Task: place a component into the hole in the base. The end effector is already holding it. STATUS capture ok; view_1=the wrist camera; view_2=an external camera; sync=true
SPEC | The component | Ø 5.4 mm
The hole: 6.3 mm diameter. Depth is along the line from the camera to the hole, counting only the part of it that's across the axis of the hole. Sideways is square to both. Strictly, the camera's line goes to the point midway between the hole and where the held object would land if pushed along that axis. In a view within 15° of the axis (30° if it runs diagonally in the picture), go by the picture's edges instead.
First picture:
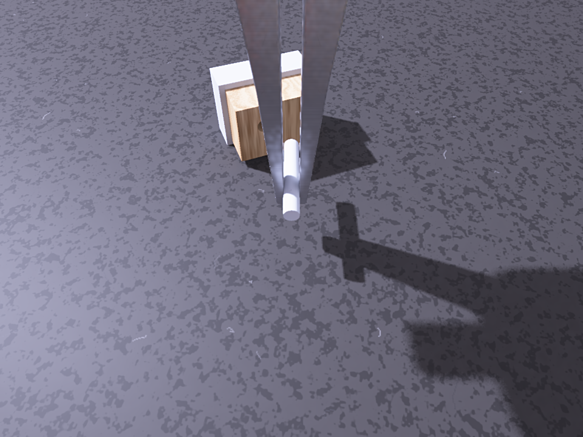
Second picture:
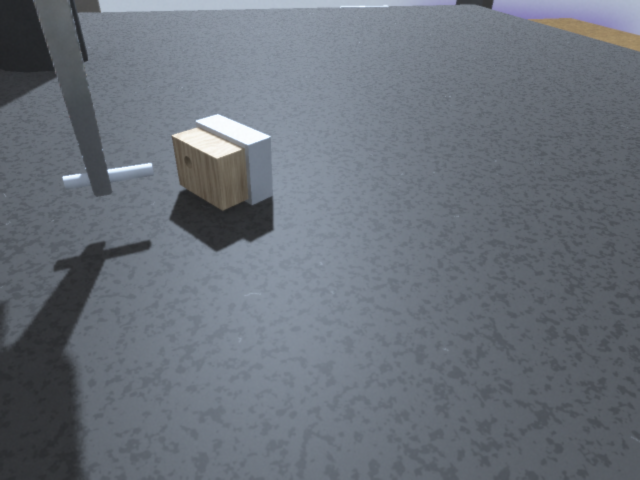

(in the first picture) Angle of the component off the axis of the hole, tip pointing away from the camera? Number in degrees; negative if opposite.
+8.8
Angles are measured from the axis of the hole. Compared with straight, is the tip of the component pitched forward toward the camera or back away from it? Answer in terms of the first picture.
The tip is pitched back away from the camera.
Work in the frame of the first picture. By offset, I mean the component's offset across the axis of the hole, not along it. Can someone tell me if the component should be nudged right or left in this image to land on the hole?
It should be nudged left.
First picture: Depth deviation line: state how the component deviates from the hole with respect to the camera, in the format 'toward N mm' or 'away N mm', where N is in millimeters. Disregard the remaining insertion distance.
toward 3 mm
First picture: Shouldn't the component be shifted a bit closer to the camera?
No
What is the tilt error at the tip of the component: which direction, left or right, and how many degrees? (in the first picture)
Right, 19.6°
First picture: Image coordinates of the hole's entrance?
x=264, y=125
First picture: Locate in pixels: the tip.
x=291, y=144
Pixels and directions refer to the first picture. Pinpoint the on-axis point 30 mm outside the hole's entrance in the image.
x=291, y=173
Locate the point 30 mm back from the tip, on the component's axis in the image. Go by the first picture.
x=291, y=204
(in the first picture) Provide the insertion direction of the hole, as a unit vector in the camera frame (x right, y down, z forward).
[-0.37, -0.73, 0.58]
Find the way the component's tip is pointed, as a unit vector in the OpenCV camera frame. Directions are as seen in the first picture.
[0.00, -0.77, 0.63]
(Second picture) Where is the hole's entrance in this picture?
x=188, y=162
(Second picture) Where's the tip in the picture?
x=152, y=169
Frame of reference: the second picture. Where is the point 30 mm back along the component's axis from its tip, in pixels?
x=77, y=181
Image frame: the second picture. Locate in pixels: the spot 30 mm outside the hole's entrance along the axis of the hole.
x=129, y=183
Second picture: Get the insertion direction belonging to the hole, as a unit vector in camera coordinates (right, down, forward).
[0.68, -0.41, 0.61]
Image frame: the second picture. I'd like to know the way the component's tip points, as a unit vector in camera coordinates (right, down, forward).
[0.90, -0.22, 0.38]
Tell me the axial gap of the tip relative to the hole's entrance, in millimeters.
20 mm
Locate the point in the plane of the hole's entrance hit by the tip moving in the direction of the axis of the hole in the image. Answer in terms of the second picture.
x=191, y=155
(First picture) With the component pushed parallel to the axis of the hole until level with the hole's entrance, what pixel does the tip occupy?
x=273, y=114
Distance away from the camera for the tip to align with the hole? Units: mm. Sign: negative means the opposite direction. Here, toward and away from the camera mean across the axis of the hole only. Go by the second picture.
+6
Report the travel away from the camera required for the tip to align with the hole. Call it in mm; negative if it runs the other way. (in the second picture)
+6
